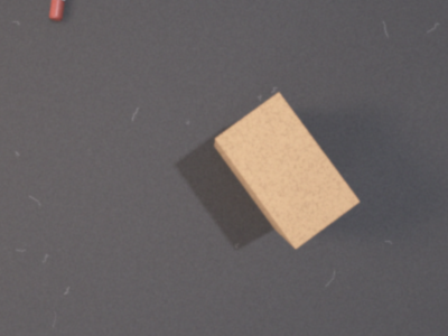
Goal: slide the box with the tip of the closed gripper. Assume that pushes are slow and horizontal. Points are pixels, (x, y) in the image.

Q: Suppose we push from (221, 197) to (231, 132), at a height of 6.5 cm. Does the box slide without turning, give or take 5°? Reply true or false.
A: false
